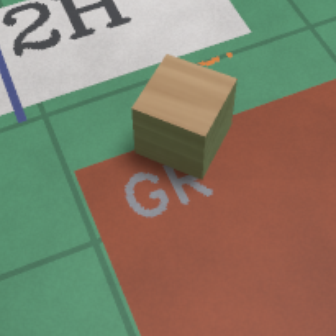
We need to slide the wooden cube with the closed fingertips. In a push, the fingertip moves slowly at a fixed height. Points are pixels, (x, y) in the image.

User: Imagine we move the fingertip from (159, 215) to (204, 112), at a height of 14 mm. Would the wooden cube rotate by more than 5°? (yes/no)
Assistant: yes
